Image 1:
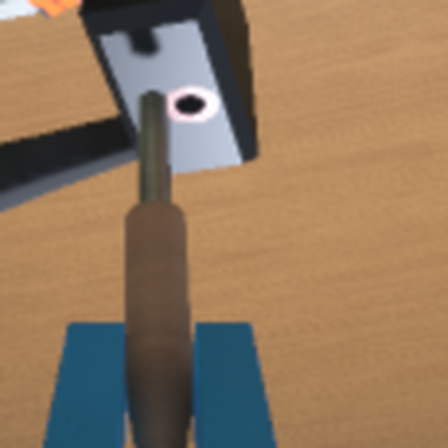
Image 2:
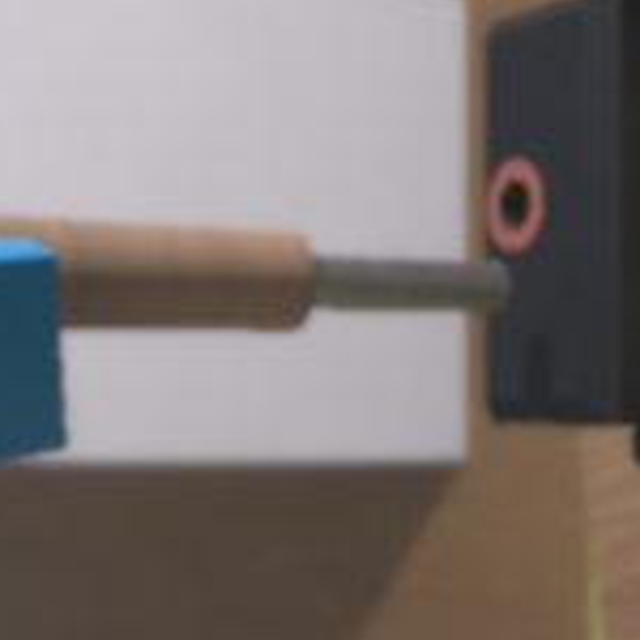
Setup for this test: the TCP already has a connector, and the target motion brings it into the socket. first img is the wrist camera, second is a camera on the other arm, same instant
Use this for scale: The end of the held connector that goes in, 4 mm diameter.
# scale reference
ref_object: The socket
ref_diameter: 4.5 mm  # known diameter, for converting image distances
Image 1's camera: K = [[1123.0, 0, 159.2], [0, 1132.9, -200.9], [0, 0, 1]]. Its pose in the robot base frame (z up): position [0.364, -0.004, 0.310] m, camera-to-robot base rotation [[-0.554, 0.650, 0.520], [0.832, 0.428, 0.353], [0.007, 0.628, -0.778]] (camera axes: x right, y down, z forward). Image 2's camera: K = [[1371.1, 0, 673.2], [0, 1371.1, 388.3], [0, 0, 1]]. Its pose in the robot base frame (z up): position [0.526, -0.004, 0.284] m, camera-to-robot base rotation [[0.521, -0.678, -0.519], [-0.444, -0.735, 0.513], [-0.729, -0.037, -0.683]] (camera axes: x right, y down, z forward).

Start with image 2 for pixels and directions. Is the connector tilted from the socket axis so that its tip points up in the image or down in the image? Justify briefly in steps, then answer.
Tip at (502, 288)
30 mm back along its center line: (122, 276)
If it were straight, that would be at (127, 265)
The difference has a component of 12.2 px down in the image
At about 15.29 px/mm, that's 12.2 / 15.29 = 0.8 mm
Its tail end leans asin(0.8 / 30) = 2° that way, so its tip points up in the image
=> up
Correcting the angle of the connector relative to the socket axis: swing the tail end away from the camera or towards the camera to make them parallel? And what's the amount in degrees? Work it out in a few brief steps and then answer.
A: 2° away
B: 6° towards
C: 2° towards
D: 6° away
If it were straight, the connector would be seen about 54° from end-on
It's seen about 56° from end-on
Its tail end leans 56 - 54 = 2° away from the camera, so its tip points towards the camera
=> C
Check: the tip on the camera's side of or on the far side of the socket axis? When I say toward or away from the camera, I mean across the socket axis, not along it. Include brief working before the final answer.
Image 2: tip at (502, 288), socket at (515, 205)
Image 1: tip at (152, 97), socket at (190, 104)
Let g be the gap along the axis, d the offset away from image 2's camera, and s the offset downward in image 2
s ≈ 6.8 mm
In image 2 it looks 0.4 mm out along the axis: 0.81 g + 0.59 d - 0.02 s = 0.4
In image 1 it looks -4.9 mm across the axis (right is positive): 1.0 d - 0.08 s = -4.9
Solving: g = 3.8 mm, d = -4.4 mm
=> camera's side
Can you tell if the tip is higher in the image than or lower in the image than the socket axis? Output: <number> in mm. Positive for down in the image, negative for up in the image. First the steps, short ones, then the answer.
Tip at (502, 288), socket at (515, 205)
Gap along the axis ≈ 3.8 mm
Pushed straight in, it lands at (540, 290)
Its miss has a component of 82.8 px down in the image
Scale that way ≈ 12.1 px/mm
Offset = 82.8 / 12.1 = 6.8 mm
=> 6.8
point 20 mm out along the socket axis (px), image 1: (193, 237)
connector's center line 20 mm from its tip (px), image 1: (155, 233)
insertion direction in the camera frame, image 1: [0.00, -0.60, 0.80]
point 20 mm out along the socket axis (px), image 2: (296, 180)
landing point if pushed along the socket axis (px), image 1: (152, 74)
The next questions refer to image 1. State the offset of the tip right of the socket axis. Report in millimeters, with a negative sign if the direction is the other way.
-5.1
